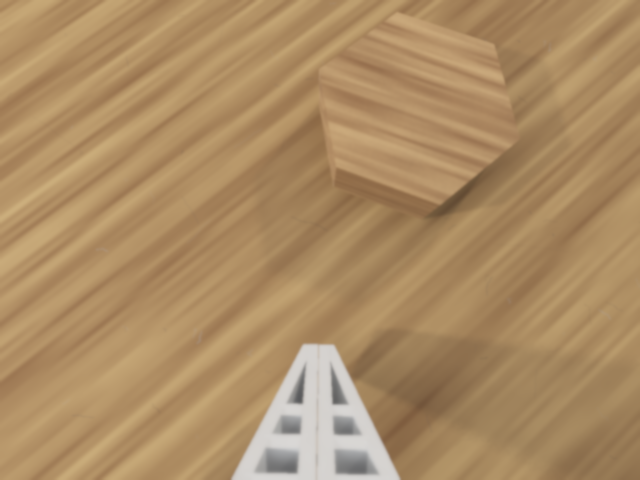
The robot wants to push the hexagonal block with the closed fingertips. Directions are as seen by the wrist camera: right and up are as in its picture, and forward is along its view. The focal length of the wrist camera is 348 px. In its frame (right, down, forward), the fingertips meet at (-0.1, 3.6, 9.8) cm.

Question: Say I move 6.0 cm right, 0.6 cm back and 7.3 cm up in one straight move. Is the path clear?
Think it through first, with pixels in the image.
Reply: Path of the gripper's tip: (318, 367) to (542, 99)
Height above the table: 1.4 cm to 3.2 cm
Nothing is in the way.
Answer: Yes.

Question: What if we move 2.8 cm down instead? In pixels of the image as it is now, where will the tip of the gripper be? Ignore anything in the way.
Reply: (318, 466)

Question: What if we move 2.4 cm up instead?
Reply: (318, 282)

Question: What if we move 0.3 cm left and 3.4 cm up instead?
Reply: (307, 246)

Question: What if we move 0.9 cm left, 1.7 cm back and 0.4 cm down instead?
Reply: (280, 411)

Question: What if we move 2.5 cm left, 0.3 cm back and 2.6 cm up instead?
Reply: (227, 276)
